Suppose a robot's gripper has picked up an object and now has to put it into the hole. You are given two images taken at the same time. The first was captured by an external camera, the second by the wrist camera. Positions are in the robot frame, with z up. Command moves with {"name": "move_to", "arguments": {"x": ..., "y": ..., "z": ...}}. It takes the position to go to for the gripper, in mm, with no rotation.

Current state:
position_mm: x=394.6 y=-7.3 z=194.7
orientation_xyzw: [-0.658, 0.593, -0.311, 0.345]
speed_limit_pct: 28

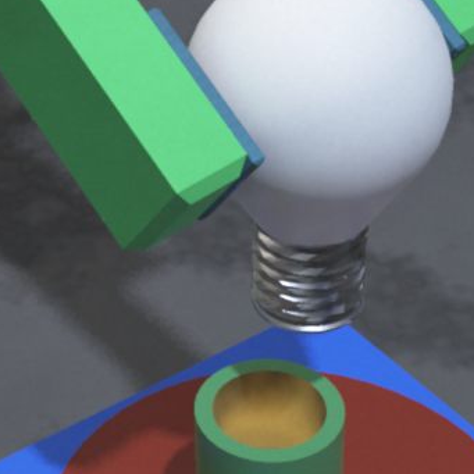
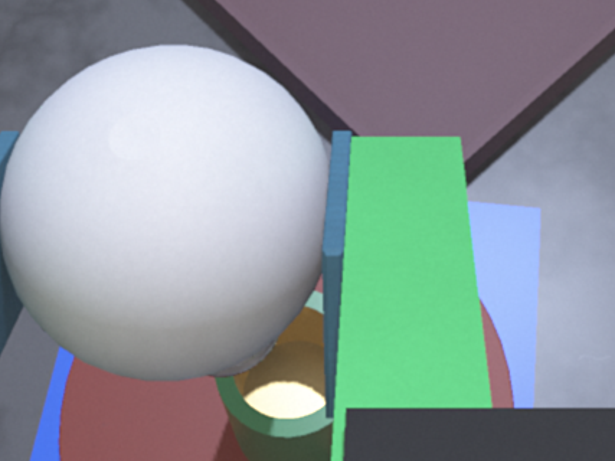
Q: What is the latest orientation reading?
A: [-0.658, 0.593, -0.311, 0.345]
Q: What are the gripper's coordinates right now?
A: x=394.6 y=-7.3 z=194.7
